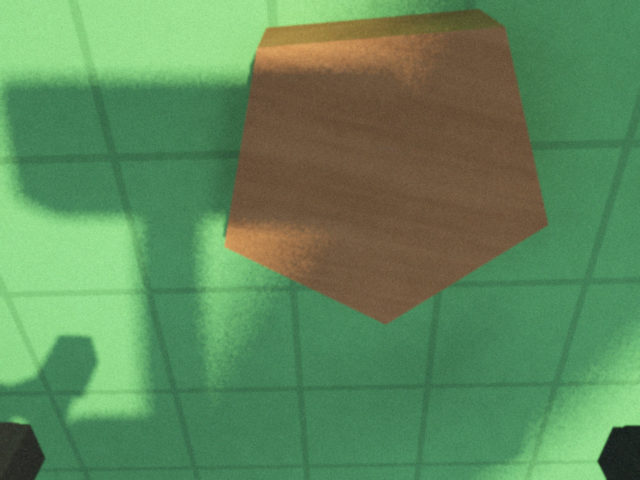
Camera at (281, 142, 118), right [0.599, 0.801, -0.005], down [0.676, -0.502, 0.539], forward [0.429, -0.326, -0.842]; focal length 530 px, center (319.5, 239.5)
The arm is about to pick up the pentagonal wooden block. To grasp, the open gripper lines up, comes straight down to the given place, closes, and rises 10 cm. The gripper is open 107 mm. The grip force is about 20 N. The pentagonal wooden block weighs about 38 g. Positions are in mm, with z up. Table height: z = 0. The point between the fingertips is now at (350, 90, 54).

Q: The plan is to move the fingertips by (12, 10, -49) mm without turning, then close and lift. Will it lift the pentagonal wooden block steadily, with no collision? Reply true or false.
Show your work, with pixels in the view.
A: Open fingertips: (180, 295) and (574, 297)
Their height above the table: 5 mm
Way in: clear.
The fingers overlap it by 13 mm from their tips.
They meet a corner or a slope.
That's too steep for friction to hold.
Answer: false
